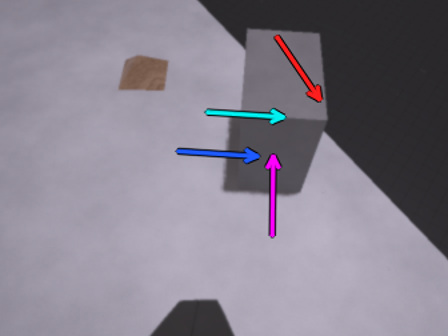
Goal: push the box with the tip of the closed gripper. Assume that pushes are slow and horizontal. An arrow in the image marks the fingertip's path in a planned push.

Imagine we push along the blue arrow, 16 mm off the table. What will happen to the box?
It slides, and turns counterclockwise by about 25° (seen from above).
